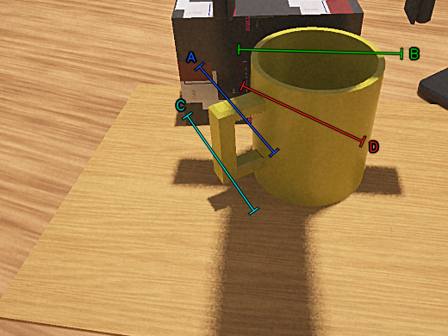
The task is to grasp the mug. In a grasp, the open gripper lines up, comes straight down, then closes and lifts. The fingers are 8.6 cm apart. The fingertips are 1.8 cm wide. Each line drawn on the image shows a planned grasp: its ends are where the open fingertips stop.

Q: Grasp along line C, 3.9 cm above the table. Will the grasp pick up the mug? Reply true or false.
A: true
